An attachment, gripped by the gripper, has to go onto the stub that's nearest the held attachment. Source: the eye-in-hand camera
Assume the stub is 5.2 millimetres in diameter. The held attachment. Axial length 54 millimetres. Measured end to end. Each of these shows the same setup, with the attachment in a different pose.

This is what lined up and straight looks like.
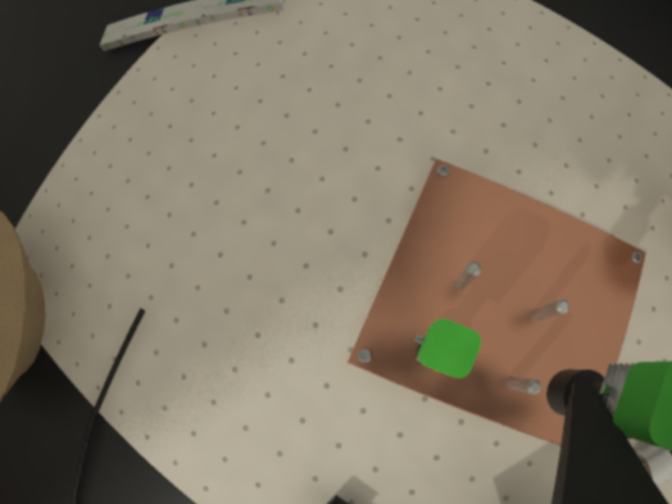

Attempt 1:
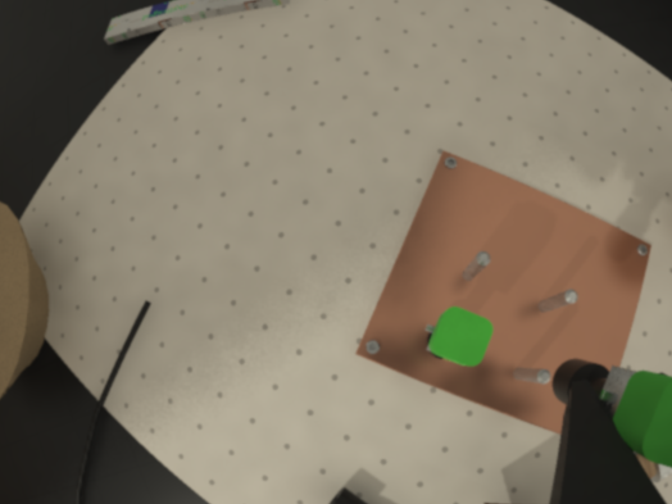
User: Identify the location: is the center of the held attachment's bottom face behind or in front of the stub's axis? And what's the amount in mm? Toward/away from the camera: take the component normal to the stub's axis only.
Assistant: 1.4 mm in front
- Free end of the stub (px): [545, 376]
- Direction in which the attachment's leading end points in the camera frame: [0.05, 0.10, 0.99]
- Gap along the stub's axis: 27.5 mm
